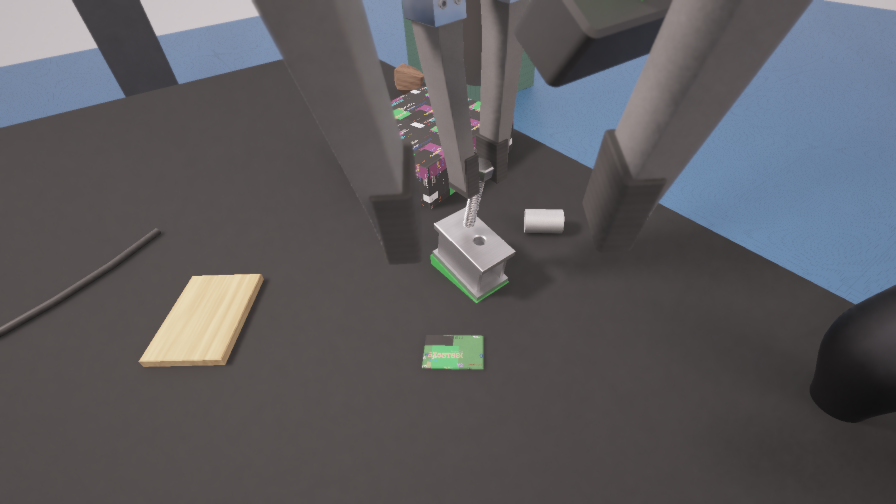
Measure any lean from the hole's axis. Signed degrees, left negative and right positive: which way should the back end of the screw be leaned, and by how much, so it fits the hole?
-4°
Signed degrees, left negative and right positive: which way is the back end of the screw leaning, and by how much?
+4°
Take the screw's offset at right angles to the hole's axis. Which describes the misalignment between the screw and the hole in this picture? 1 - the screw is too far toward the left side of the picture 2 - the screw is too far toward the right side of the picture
1
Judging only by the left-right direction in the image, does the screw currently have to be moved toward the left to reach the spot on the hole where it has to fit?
No
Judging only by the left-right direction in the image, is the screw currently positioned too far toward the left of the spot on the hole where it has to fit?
Yes
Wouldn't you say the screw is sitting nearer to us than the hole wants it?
No
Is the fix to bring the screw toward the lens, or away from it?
Toward the lens, 6.8 mm.
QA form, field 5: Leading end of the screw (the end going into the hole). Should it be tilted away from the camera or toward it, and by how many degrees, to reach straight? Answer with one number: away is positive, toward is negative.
2°
